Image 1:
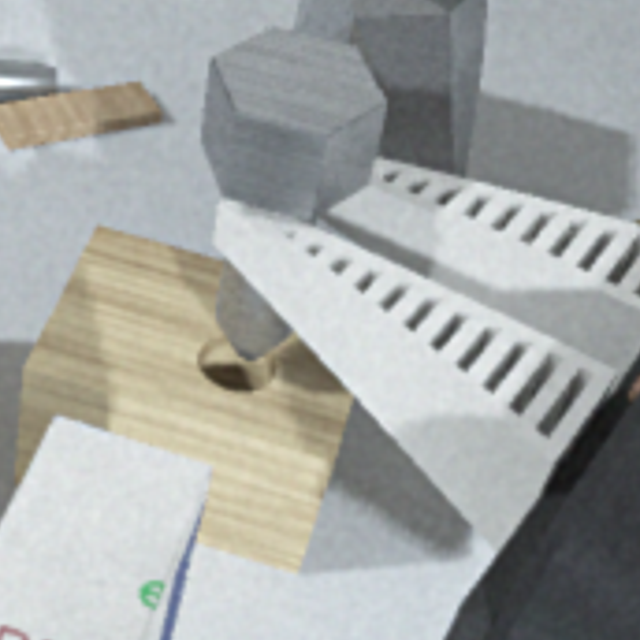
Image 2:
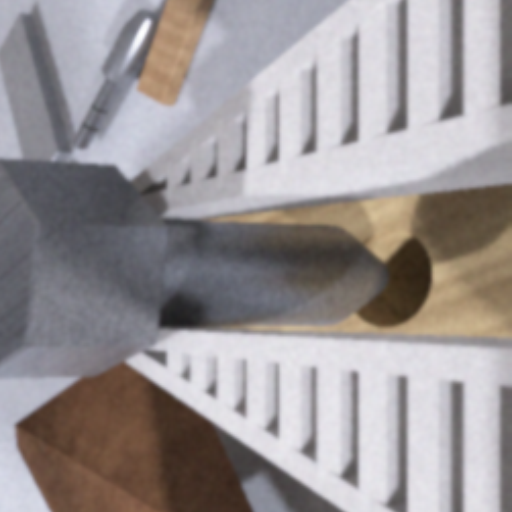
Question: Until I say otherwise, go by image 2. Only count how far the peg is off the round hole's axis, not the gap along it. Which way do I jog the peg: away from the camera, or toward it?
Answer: away
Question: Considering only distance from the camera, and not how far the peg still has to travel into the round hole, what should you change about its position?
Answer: Move it farther from the camera
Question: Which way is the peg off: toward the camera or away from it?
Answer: Toward the camera, 2.2 mm.
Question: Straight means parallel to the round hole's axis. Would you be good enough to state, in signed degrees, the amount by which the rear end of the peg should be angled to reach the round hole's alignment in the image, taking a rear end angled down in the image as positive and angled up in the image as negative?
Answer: -4°
